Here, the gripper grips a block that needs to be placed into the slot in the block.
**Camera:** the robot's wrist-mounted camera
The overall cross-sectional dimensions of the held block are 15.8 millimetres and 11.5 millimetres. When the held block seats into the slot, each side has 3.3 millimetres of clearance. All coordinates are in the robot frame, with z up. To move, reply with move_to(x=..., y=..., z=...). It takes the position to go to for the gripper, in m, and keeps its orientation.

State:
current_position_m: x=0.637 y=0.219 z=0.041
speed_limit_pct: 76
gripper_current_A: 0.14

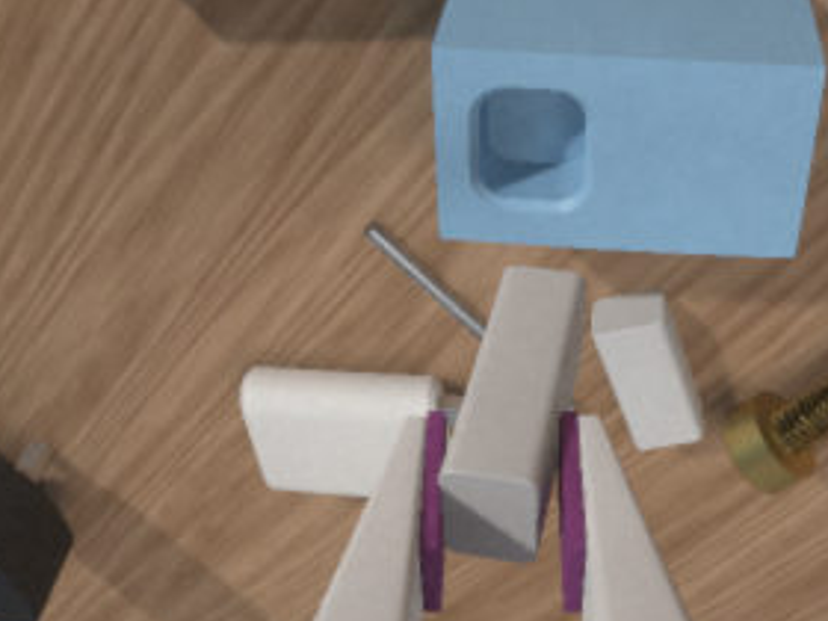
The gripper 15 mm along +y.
move_to(x=0.637, y=0.234, z=0.041)

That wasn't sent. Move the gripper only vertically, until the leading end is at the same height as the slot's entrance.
move_to(x=0.637, y=0.219, z=0.000)
